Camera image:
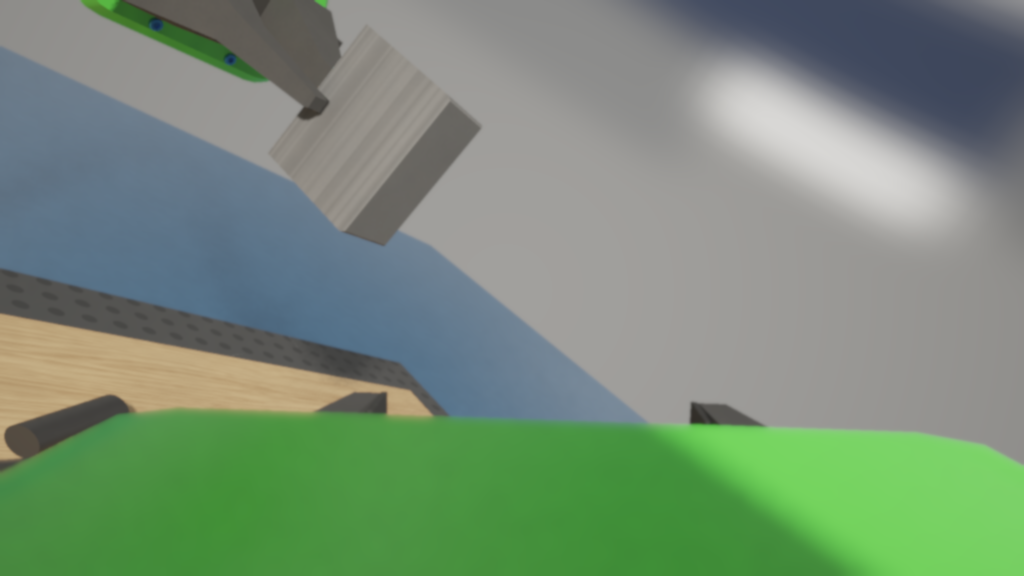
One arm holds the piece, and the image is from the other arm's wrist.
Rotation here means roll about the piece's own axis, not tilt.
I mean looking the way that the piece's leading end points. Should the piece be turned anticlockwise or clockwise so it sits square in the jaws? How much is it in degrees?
Clockwise, 5°
